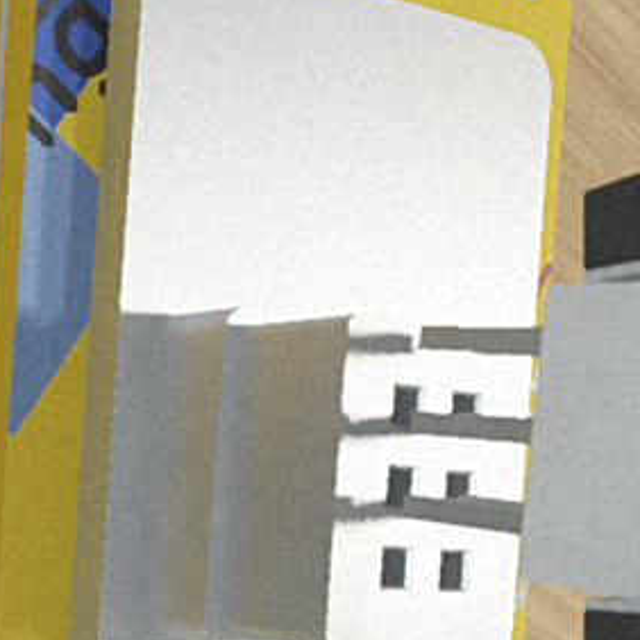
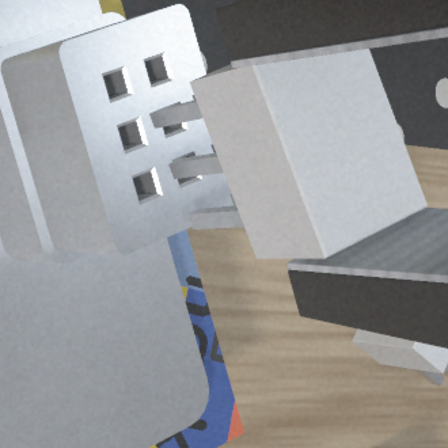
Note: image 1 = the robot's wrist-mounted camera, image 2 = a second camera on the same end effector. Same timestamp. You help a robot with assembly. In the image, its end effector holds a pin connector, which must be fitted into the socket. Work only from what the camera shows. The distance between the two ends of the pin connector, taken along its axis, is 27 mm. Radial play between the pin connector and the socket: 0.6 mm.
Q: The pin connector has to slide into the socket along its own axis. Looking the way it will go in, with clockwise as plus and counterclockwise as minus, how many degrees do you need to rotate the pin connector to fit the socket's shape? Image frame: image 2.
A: +3°
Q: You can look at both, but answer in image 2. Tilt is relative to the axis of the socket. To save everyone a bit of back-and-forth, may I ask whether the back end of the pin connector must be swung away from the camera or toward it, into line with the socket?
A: Away
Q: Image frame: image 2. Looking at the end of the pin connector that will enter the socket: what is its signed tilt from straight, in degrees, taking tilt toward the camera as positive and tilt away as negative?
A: -5°
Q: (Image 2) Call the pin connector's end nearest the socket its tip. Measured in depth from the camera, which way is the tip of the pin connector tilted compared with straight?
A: Away from the camera
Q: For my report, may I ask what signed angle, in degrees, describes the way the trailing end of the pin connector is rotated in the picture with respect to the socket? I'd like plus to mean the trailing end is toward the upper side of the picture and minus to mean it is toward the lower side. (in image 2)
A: +3°
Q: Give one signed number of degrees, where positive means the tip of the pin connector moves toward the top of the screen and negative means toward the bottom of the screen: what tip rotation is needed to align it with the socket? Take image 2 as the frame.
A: 3
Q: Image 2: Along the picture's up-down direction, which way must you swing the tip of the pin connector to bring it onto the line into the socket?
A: Upward
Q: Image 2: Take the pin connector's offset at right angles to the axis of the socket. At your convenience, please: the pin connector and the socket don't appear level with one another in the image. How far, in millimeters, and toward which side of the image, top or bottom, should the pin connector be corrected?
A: Toward the top, 5 mm
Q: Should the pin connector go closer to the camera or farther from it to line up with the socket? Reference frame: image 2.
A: Closer
